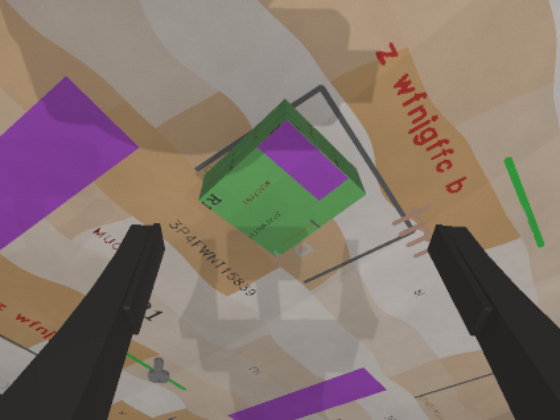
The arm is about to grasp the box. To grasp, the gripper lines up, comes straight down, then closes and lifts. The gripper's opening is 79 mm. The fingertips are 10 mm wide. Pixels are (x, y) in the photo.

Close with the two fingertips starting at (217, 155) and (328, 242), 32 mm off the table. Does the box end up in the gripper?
No.
